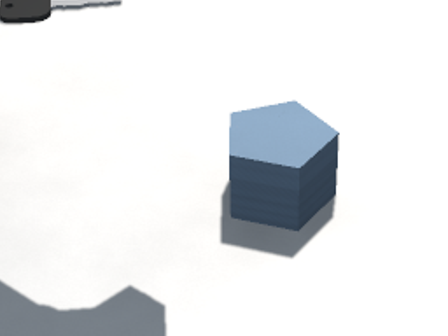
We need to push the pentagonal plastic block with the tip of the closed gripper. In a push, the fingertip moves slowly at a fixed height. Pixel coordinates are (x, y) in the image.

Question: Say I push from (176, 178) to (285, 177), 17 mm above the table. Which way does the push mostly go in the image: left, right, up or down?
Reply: right

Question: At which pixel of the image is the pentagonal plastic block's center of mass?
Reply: (278, 164)

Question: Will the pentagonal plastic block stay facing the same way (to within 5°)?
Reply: No.
